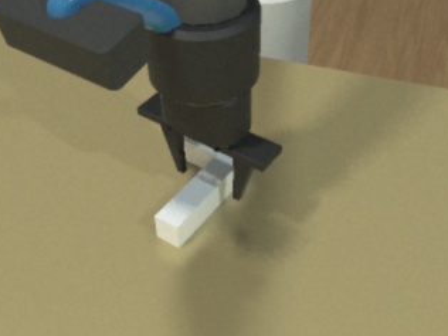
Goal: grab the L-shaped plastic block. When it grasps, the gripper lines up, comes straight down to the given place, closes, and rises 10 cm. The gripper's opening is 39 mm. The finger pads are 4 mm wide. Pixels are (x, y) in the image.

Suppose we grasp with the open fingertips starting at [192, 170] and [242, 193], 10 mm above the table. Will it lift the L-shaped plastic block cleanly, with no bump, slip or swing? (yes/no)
yes
